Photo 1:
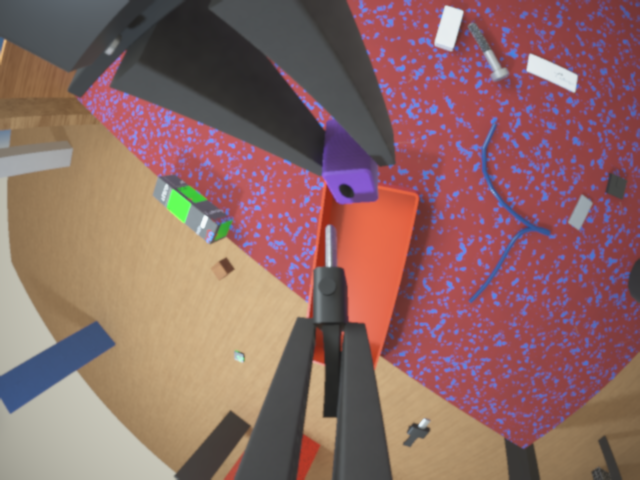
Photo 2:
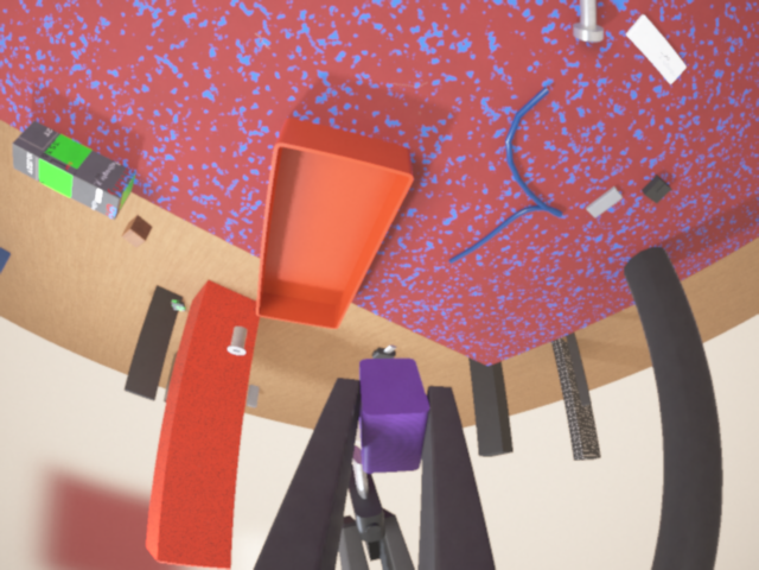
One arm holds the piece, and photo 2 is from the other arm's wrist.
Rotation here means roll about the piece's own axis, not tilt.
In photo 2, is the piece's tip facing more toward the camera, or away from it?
Toward
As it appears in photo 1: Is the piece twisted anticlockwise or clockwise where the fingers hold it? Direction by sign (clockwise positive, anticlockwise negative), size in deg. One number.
-7
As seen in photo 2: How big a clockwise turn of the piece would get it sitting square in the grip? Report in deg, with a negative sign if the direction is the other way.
-7
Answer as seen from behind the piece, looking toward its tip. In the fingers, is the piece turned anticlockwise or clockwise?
Anticlockwise
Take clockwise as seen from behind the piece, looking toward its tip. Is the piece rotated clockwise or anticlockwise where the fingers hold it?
Anticlockwise
